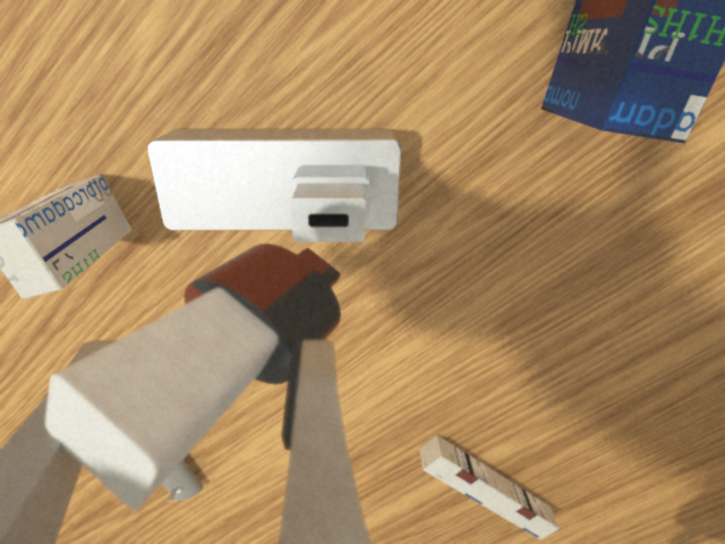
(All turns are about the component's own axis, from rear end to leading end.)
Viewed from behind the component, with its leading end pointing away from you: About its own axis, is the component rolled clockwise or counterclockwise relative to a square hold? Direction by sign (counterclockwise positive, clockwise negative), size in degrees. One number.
-30

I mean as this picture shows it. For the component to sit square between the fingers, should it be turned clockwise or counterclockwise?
counterclockwise

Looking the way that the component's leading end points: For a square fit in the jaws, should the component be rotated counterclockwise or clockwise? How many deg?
counterclockwise, 30°
